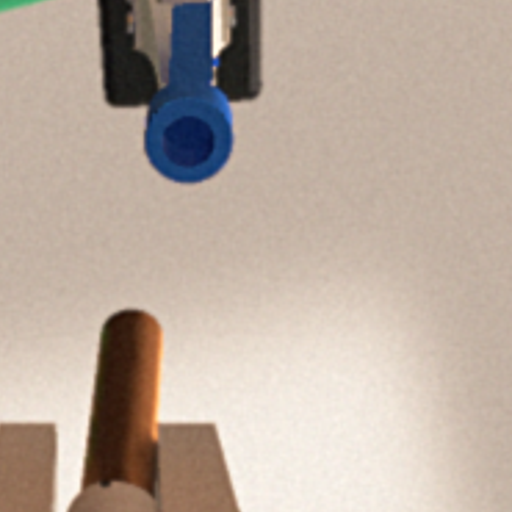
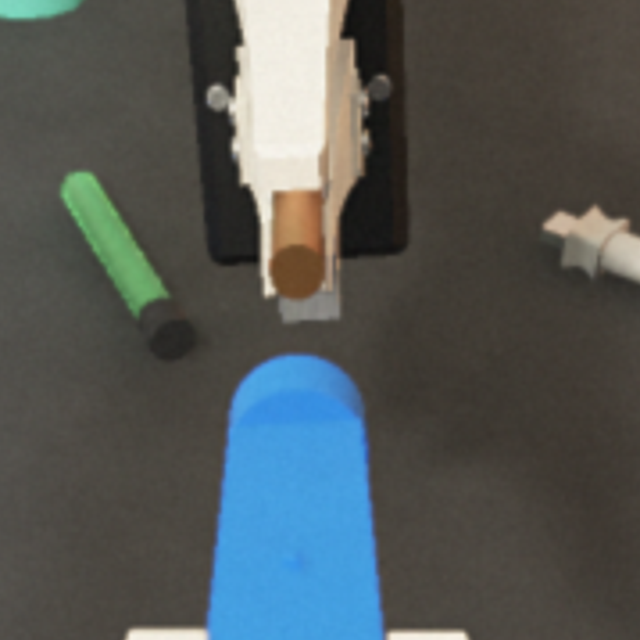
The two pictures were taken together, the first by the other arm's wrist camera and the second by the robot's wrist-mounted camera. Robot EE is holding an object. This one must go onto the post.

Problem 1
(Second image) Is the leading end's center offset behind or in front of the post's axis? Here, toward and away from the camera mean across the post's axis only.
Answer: In front
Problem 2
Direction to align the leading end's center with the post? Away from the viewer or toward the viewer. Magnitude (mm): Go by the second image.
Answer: Away, 6 mm
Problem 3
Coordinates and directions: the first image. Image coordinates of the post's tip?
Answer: (131, 337)
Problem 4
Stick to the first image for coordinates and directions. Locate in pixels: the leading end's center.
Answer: (188, 142)
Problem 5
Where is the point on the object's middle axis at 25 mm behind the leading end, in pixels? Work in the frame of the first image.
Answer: (190, 91)
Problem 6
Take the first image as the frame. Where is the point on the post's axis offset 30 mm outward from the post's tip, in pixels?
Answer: (141, 238)
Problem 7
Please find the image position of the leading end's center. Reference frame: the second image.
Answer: (297, 419)
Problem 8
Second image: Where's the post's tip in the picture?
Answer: (297, 272)
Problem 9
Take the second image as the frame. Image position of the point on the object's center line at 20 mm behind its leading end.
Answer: (297, 497)
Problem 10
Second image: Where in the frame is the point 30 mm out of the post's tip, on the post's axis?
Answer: (296, 350)
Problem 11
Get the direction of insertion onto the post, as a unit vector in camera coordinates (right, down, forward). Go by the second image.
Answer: [0.00, -0.54, 0.84]
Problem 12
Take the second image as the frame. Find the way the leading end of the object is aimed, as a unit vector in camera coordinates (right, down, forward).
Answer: [0.00, -0.54, 0.84]
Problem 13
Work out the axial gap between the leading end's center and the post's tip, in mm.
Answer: 67 mm
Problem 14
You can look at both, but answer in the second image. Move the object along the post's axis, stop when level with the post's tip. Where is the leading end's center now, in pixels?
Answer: (298, 228)
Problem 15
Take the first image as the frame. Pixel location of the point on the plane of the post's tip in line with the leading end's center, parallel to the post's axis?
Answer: (181, 334)
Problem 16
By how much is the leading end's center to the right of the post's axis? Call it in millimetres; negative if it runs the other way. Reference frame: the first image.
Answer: 6
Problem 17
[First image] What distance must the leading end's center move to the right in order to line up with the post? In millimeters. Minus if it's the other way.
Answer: -6
